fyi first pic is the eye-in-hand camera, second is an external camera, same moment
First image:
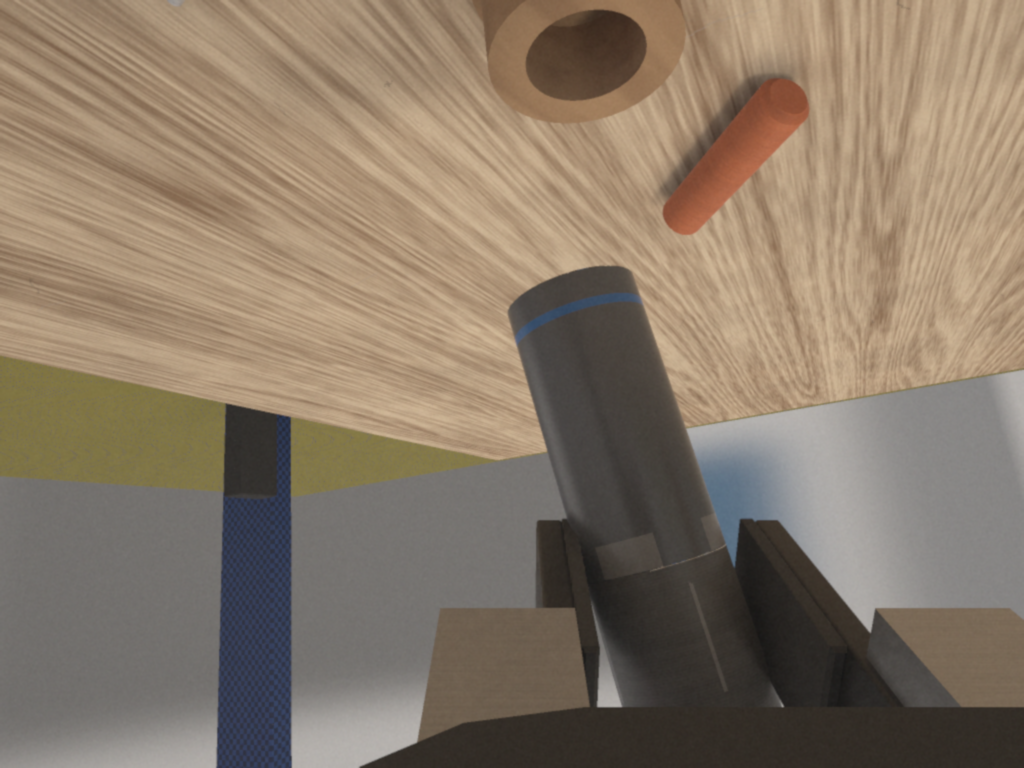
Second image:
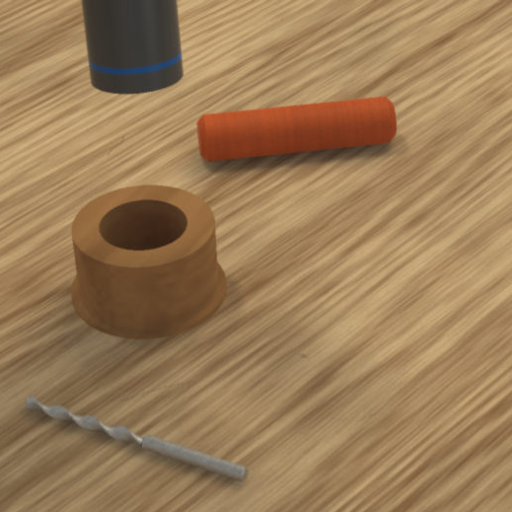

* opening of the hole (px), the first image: x=585, y=59
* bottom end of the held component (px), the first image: x=569, y=294
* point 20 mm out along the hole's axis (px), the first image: x=599, y=155
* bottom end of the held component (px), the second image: x=137, y=79
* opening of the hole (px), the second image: x=143, y=224
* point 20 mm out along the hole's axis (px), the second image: x=136, y=156
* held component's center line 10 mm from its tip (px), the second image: x=132, y=36
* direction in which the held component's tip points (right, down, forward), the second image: [0.06, 0.90, 0.44]
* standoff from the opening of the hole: 45.5 mm
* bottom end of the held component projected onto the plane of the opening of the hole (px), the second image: x=151, y=242
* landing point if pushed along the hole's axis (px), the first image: x=540, y=60
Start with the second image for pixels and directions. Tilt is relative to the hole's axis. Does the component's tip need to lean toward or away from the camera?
It needs to lean away from the camera.
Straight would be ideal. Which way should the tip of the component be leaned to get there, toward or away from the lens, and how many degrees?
Away from the lens, 10°
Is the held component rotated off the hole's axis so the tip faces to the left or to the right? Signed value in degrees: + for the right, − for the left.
1
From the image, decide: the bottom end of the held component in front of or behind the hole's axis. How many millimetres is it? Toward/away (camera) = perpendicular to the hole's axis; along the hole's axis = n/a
8.1 mm in front
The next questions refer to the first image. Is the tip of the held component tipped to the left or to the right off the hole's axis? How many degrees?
10° left
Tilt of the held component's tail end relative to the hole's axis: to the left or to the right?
right
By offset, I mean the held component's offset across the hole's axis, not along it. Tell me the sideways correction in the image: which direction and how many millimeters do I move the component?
Right, 8.1 mm
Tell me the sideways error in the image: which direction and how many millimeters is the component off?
Left, 8.1 mm
